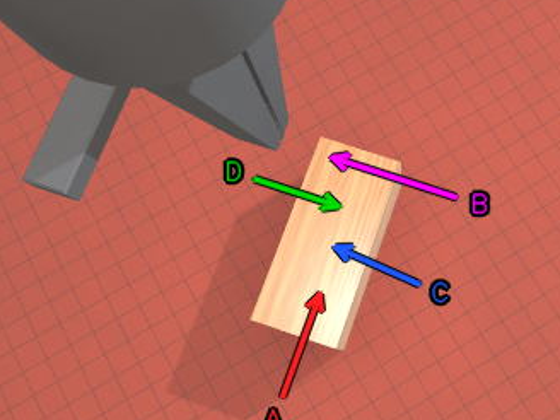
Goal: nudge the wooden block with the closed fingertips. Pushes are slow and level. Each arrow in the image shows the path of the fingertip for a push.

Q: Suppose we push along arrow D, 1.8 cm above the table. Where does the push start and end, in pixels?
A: From (255, 179) to (337, 206)

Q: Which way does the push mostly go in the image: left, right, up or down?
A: right

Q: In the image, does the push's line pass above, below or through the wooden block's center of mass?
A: Above it

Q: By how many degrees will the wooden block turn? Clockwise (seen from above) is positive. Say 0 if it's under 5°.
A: 22
